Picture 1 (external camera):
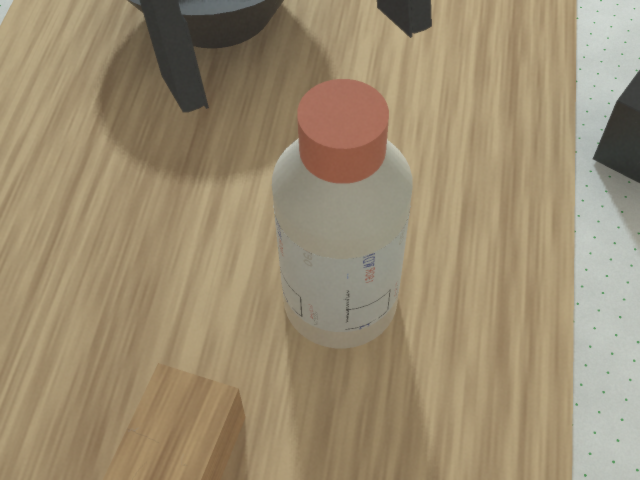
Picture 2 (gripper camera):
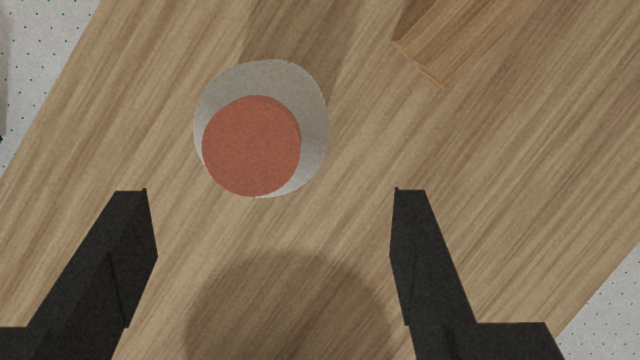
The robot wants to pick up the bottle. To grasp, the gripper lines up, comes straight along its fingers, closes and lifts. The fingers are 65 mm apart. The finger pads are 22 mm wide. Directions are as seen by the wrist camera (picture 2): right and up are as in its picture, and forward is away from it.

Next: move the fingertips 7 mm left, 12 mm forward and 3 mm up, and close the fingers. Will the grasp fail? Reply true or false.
true

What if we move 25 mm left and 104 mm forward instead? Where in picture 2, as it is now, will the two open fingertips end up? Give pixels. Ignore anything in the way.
(170, 205) and (308, 204)

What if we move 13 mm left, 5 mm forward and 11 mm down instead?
(112, 261) and (344, 260)

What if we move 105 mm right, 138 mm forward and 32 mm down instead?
(431, 262) and (551, 261)

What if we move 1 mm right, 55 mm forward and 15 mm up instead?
(201, 172) and (373, 171)

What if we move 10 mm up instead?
(152, 185) and (391, 184)

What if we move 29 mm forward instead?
(180, 216) and (379, 215)

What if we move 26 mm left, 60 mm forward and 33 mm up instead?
(135, 124) and (303, 124)

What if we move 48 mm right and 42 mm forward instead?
(328, 213) and (511, 212)
